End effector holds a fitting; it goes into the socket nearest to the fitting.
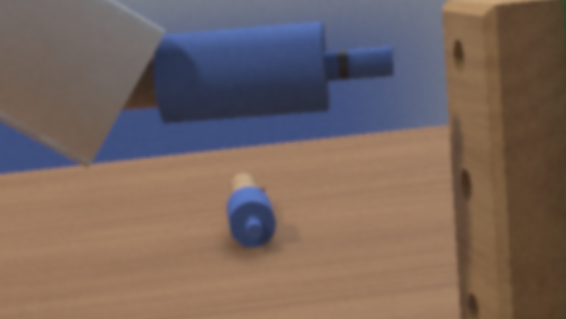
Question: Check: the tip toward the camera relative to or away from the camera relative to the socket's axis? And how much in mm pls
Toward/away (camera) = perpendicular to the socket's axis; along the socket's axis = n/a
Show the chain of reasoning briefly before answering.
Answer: Tip at [393, 61], socket at [458, 56]
Gap along the axis ≈ 8.5 mm
Pushed straight in, it lands at [454, 54]
Its miss has a component of 4.7 px away from the camera
Scale that way ≈ 2.27 px/mm
Offset = 4.7 / 2.27 = 2.1 mm
So: Away, 2.1 mm
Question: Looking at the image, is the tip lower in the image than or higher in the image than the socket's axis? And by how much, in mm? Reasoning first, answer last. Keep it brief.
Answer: Tip at [393, 61], socket at [458, 56]
Gap along the axis ≈ 8.5 mm
Pushed straight in, it lands at [454, 54]
Its miss has a component of 2.0 px up in the image
Scale that way ≈ 7.42 px/mm
Offset = 2.0 / 7.42 = 0.3 mm
So: Higher, 0.3 mm
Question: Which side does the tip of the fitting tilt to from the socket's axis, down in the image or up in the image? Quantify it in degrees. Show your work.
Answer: Tip at [393, 61]
30 mm back along its center line: [174, 78]
If it were straight, that would be at [174, 84]
The difference has a component of 6.0 px up in the image
At about 7.39 px/mm, that's 6.0 / 7.39 = 0.8 mm
Its tail end leans asin(0.8 / 30) = 2° that way, so its tip points down in the image
So: Down, 2 degrees
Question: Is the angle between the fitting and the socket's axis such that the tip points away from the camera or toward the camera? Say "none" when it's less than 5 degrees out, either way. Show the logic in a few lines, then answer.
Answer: If it were straight, the fitting would be seen about 75° from end-on
It's seen about 91° from end-on
Its tail end leans 91 - 75 = 16° away from the camera, so its tip points toward the camera
So: Toward
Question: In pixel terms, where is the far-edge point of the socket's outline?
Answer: [453, 56]
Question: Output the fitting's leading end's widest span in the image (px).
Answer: 30 px
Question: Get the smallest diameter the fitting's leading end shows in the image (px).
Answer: 0 px
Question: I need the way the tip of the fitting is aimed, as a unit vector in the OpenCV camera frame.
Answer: [0.99, -0.06, -0.16]
